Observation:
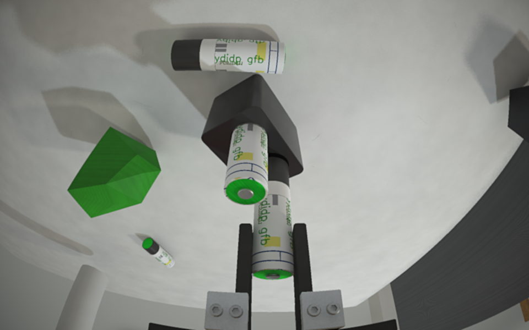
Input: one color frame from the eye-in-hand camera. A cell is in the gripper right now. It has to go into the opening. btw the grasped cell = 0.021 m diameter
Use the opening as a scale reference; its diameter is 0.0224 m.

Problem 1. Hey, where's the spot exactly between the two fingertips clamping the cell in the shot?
(272, 230)
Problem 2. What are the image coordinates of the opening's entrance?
(271, 165)
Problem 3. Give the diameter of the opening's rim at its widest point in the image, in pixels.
34
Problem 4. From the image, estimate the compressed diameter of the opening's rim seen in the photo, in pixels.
24
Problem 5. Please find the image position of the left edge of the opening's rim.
(255, 166)
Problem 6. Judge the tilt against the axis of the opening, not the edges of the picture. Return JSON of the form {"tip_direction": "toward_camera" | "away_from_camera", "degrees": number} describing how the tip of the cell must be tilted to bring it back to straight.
{"tip_direction": "away_from_camera", "degrees": 5}
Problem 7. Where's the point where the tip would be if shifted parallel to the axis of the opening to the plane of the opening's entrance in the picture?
(272, 164)
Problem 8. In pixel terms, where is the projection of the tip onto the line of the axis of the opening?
(272, 168)
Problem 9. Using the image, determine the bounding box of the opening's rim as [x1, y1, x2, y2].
[255, 152, 288, 177]
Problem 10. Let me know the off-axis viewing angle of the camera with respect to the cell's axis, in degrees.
49
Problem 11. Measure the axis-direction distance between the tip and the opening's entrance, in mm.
2.6
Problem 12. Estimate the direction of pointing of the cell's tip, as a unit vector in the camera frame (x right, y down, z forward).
[0.01, -0.75, 0.66]
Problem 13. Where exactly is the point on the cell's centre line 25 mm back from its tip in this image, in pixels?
(272, 200)
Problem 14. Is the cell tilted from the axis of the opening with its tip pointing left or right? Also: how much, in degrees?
1° right
